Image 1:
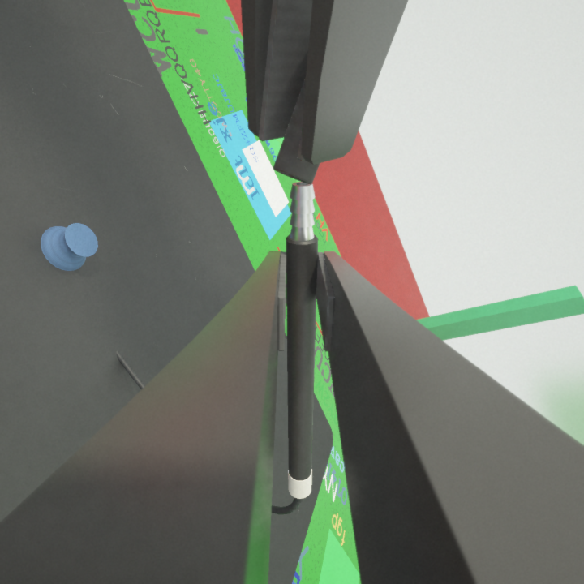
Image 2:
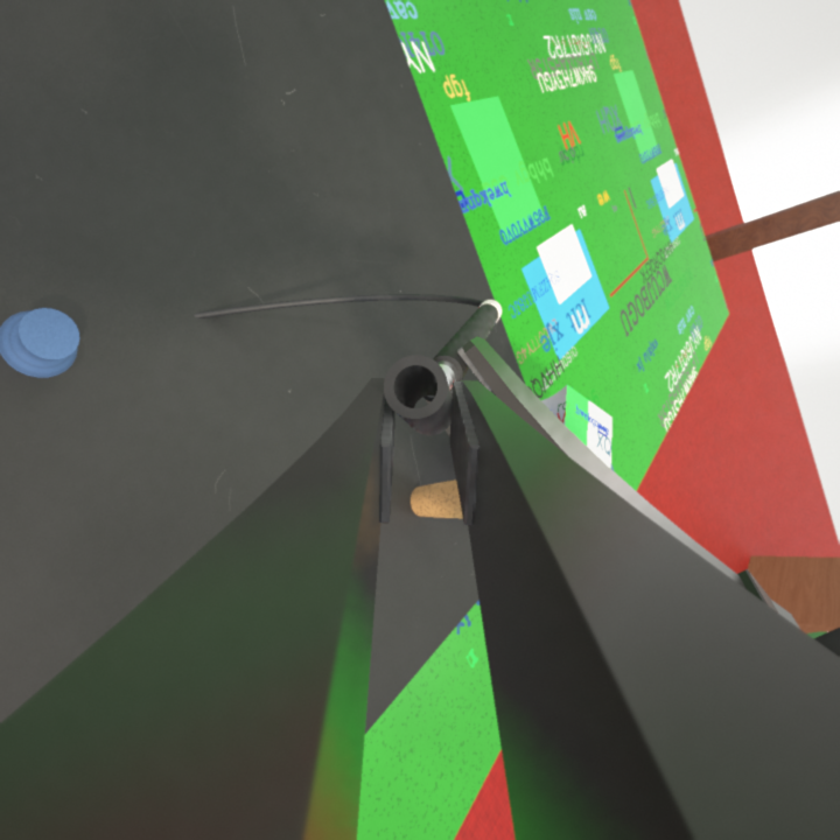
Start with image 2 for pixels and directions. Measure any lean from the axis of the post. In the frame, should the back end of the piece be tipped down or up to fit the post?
down
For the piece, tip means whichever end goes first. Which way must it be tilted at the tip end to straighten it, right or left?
right
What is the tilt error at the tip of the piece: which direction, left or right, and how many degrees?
Left, 6.1°
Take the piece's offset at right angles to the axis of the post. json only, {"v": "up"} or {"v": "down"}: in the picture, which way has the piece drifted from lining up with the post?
{"v": "down"}
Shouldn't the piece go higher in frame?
Yes
